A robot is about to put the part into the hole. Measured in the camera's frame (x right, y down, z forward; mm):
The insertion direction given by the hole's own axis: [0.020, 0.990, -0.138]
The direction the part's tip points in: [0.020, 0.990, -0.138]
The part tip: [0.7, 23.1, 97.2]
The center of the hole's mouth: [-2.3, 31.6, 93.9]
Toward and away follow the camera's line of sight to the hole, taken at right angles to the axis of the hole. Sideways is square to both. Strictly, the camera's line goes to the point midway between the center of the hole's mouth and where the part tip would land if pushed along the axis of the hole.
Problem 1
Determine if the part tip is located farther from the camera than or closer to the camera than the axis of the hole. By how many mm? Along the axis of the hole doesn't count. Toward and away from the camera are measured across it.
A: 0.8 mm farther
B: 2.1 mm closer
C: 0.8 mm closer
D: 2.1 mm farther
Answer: D
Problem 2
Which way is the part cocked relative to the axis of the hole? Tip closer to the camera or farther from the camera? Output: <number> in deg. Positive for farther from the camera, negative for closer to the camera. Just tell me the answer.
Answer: 0
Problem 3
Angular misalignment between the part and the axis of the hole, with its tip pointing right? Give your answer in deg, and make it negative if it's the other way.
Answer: 0
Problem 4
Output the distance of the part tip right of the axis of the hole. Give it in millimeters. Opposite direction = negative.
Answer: +3.2
